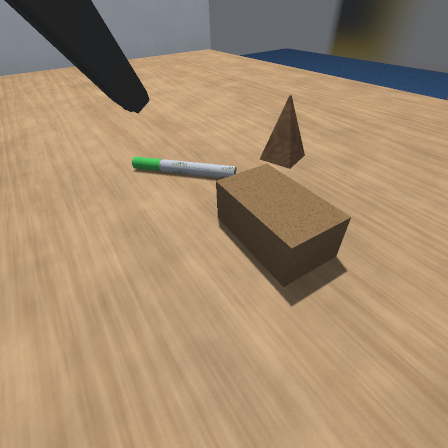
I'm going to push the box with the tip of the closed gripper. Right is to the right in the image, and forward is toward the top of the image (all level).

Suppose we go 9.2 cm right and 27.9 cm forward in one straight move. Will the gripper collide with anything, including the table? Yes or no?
No
